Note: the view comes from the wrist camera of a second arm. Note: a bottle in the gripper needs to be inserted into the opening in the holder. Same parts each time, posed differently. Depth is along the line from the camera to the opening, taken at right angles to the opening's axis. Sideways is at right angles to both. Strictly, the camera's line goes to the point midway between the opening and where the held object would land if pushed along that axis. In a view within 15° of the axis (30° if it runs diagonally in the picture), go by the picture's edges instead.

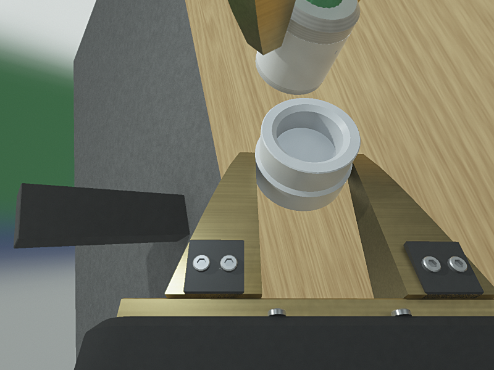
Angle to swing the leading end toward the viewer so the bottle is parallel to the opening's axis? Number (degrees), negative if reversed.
+6

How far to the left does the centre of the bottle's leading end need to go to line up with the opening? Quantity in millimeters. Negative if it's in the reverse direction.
-13.0

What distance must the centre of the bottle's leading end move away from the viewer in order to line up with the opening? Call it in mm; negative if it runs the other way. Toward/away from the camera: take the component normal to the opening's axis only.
-4.9

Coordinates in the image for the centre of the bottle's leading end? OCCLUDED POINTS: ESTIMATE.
(288, 70)

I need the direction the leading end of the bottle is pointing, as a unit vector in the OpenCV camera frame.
[-0.17, 0.39, 0.91]

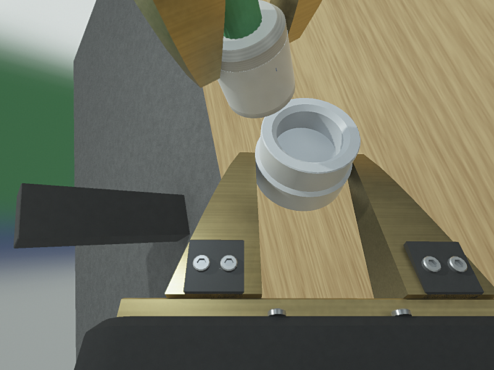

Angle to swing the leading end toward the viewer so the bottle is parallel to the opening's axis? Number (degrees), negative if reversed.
+8

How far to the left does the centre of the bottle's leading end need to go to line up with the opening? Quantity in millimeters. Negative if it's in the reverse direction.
-20.4

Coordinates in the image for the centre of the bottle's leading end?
(261, 94)

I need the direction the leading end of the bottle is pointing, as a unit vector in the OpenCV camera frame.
[0.25, 0.44, 0.86]

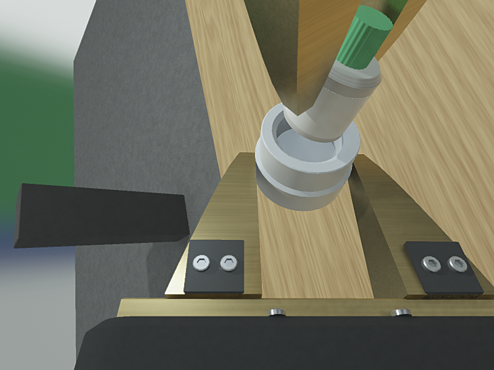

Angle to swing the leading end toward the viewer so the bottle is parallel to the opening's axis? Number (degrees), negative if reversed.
-6

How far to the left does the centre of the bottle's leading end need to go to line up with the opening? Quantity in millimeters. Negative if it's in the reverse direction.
-0.8

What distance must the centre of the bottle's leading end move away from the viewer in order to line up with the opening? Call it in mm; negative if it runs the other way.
-0.5

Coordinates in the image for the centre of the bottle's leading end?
(311, 121)

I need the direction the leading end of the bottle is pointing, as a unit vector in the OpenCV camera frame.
[-0.24, 0.54, 0.80]

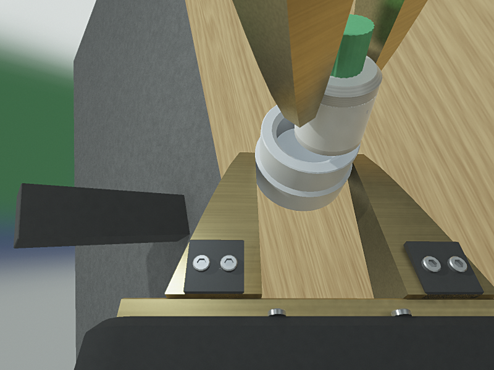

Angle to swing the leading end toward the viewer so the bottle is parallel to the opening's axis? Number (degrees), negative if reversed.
-4

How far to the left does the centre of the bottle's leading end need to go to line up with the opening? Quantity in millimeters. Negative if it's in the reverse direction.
+6.1

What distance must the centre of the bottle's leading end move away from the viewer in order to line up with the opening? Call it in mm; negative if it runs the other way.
+3.7

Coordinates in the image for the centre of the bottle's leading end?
(326, 135)

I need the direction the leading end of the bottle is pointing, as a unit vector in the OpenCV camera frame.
[0.05, 0.61, 0.79]

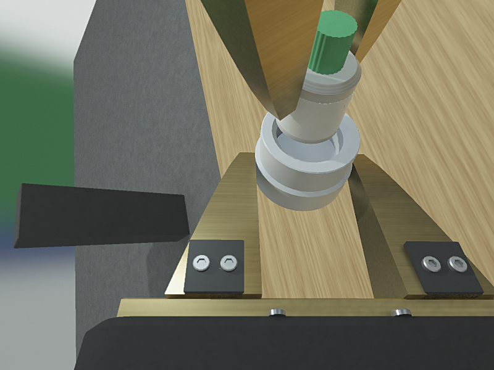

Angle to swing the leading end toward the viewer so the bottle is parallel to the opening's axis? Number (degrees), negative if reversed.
+3

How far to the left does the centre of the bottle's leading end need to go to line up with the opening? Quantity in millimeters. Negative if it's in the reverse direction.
-2.7

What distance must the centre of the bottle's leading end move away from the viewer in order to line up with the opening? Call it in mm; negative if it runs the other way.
-1.4

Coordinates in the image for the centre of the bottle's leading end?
(306, 121)

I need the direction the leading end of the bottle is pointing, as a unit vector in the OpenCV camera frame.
[-0.02, 0.48, 0.88]

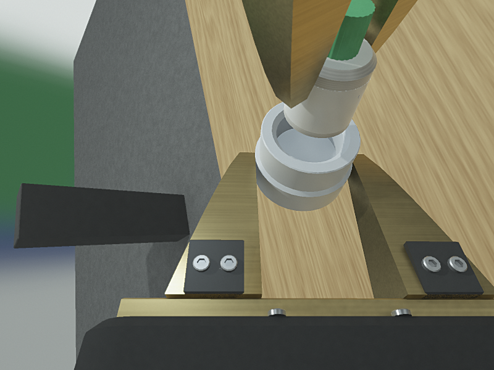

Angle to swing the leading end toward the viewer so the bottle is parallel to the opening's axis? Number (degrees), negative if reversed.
0

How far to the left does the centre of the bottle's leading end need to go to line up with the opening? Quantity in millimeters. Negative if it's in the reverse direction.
0.0

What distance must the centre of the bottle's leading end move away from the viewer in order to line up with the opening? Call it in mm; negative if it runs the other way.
0.0

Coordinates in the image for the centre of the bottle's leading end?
(315, 116)

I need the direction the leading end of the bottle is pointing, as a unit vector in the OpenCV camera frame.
[-0.03, 0.53, 0.85]
